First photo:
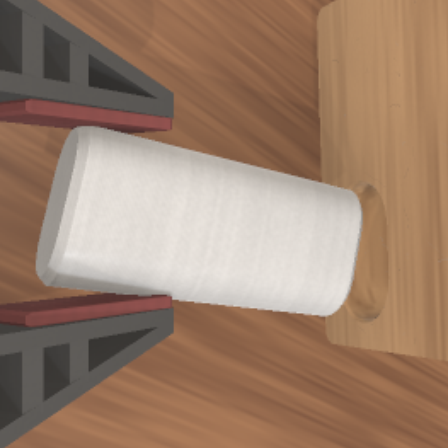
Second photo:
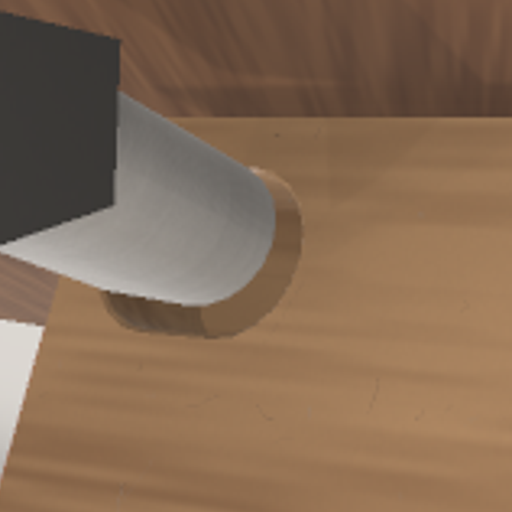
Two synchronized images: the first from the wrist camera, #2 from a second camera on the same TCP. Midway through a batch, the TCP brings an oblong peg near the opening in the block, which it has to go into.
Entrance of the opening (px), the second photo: (197, 249)
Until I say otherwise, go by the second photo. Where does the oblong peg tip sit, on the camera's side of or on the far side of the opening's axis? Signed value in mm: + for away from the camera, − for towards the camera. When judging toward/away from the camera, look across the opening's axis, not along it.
0.3
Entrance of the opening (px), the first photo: (361, 251)
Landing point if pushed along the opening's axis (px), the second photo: (199, 238)
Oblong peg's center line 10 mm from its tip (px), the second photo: (120, 203)
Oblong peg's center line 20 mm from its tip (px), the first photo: (243, 235)
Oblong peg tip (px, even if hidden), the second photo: (173, 228)
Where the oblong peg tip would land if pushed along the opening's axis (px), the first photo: (358, 251)
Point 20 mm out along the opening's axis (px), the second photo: (56, 198)
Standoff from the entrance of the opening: 4.1 mm
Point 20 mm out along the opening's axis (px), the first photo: (267, 255)
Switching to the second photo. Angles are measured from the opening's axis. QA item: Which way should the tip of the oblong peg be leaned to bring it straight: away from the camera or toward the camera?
The tip should be leaned 11° toward the camera.
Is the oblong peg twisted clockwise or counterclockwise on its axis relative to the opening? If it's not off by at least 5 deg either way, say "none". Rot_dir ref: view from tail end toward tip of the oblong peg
none
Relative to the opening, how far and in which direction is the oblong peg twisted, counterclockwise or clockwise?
It's twisted 3° clockwise.
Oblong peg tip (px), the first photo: (340, 252)
